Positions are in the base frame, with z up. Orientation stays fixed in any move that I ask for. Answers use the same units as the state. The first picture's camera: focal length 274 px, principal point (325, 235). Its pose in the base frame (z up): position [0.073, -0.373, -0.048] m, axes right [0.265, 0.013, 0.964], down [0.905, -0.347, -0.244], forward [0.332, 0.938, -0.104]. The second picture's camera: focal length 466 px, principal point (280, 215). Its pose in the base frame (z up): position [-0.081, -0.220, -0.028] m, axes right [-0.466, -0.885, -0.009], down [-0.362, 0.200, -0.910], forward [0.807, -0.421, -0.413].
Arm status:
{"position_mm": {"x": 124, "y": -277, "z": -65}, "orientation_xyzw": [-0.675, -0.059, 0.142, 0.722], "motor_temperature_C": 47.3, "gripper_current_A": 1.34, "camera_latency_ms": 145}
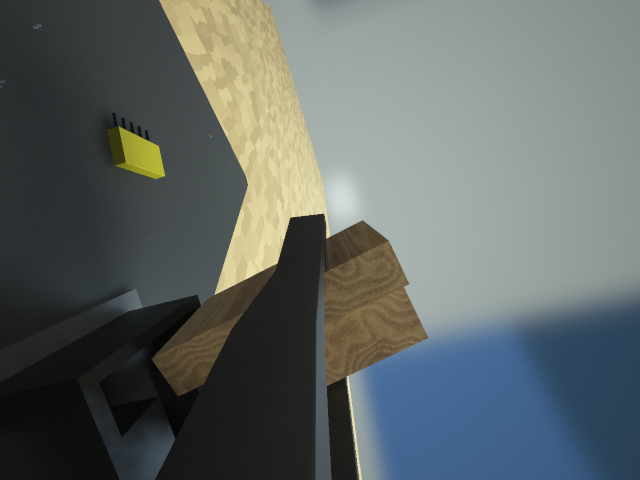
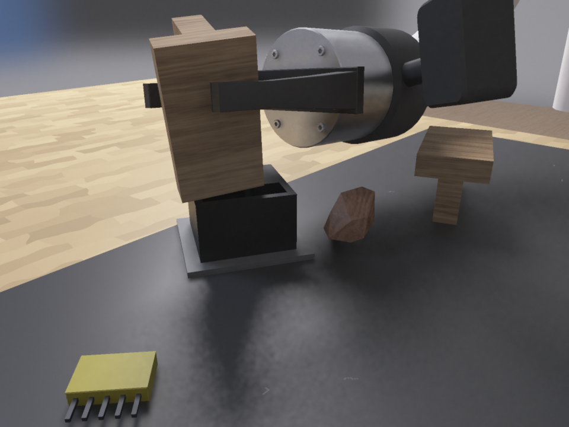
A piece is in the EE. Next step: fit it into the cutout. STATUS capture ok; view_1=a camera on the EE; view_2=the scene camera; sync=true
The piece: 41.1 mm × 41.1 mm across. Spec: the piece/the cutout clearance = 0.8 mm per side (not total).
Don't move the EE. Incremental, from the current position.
{"x": 0, "y": 0, "z": 0}
